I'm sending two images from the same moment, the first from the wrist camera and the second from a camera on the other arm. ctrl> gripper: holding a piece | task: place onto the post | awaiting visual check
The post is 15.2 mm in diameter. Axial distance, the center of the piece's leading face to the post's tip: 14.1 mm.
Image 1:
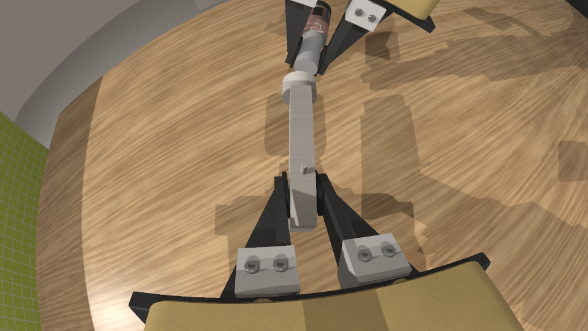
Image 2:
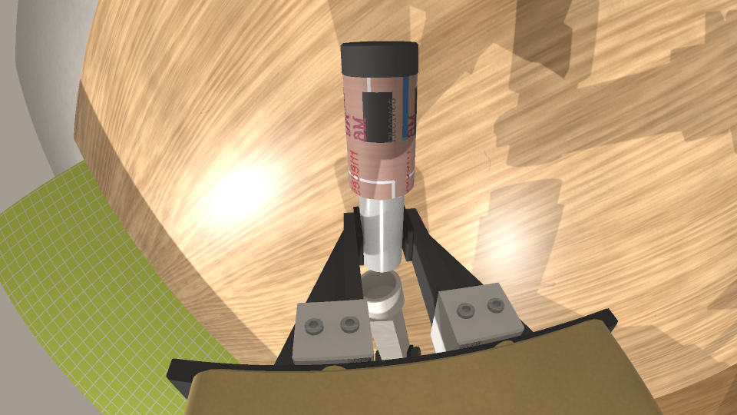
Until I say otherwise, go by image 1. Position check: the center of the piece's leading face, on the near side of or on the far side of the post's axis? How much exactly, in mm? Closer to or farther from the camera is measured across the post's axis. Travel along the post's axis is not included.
near side, 0.6 mm
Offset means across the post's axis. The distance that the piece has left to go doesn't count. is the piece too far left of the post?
yes
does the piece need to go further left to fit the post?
no
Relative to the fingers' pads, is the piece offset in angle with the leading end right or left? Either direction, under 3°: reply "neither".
right
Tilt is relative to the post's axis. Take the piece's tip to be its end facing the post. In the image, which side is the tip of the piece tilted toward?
Left
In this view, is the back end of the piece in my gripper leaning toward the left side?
No
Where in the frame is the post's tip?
(305, 68)
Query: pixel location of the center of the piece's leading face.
(299, 82)
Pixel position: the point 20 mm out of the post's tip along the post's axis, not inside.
(300, 90)
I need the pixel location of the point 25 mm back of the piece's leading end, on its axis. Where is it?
(299, 115)
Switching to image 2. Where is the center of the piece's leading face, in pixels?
(377, 283)
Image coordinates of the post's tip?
(382, 258)
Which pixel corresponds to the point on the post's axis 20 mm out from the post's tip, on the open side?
(382, 292)
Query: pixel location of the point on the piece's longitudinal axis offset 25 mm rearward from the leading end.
(387, 318)
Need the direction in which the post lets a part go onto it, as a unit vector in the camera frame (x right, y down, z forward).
[-0.03, -0.84, -0.54]
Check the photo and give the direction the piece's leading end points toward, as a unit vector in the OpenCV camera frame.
[-0.21, -0.83, -0.52]
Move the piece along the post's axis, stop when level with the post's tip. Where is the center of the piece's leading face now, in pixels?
(376, 259)
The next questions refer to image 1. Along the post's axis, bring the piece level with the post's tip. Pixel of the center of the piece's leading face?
(302, 66)
